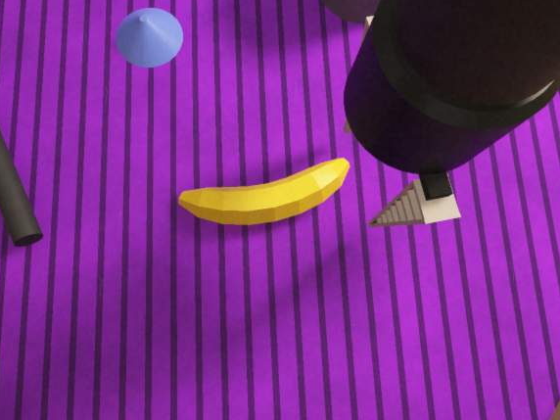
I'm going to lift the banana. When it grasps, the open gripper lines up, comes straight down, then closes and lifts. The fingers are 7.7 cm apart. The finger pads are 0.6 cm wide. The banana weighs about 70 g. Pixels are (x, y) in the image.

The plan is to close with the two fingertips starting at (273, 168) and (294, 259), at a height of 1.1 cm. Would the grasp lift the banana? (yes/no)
yes
